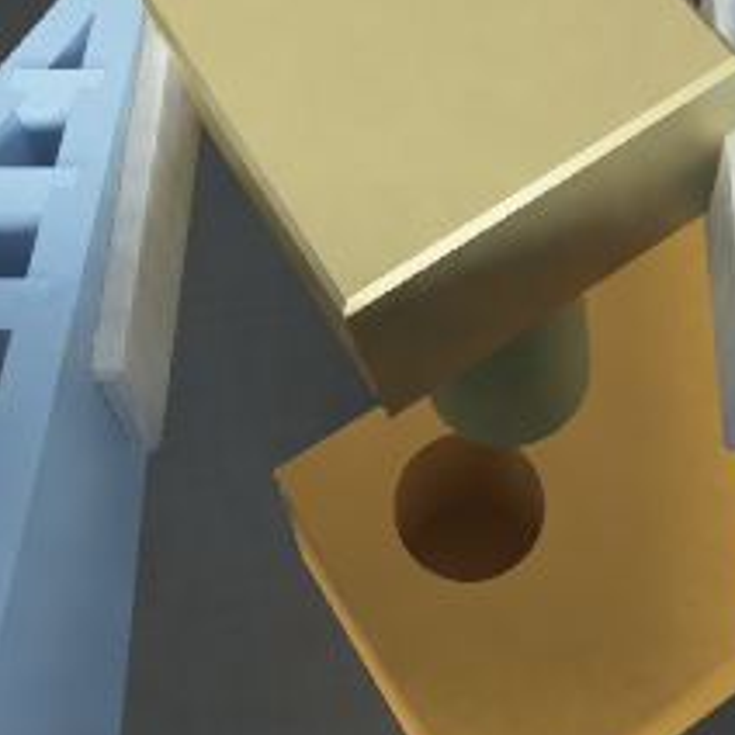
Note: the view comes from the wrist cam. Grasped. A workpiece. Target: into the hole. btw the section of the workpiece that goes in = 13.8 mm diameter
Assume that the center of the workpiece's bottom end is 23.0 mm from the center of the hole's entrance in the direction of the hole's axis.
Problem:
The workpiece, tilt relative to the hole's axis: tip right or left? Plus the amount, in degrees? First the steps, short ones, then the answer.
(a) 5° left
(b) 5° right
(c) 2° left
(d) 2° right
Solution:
Tip at [507, 364]
50 mm back along its center line: [430, 36]
If it were straight, that would be at [515, 0]
The difference has a component of 85.6 px left
At about 18.35 px/mm, that's 85.6 / 18.35 = 4.7 mm
Its rear end leans asin(4.7 / 50) = 5° that way, so its tip points right
=> b
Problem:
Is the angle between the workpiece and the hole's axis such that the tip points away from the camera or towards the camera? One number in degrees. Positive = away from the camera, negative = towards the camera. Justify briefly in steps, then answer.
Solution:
If it were straight, the workpiece would be seen about 23° from end-on
It's seen about 21° from end-on
Its rear end leans 23 - 21 = 2° towards the camera, so its tip points away from the camera
=> 2
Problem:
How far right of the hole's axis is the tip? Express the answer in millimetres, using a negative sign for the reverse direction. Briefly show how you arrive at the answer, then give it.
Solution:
Tip at [507, 364], hole at [469, 504]
Gap along the axis ≈ 23.0 mm
Pushed straight in, it lands at [504, 461]
Its miss has a component of 35.6 px right
Scale that way ≈ 10.68 px/mm
Offset = 35.6 / 10.68 = 3.3 mm
=> 3.3
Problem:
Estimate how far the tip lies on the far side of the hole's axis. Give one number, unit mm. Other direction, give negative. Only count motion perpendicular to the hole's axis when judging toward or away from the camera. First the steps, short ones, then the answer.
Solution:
Tip at [507, 364], hole at [469, 504]
Gap along the axis ≈ 23.0 mm
Pushed straight in, it lands at [504, 461]
Its miss has a component of 42.7 px away from the camera
Scale that way ≈ 10.52 px/mm
Offset = 42.7 / 10.52 = 4.1 mm
=> 4.1
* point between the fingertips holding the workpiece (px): [447, 14]
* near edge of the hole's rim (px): [469, 582]
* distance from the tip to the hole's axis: 5.3 mm
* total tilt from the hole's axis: 6°
